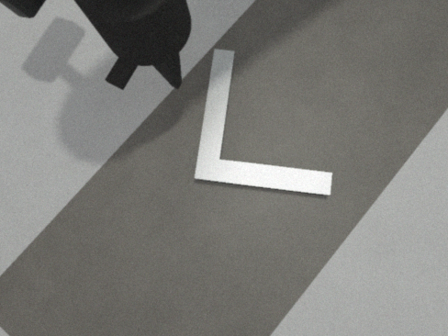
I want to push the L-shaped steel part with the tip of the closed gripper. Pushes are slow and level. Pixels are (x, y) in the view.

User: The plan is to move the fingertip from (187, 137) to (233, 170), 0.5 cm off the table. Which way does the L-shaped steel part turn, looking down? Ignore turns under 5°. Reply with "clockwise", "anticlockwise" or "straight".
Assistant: anticlockwise
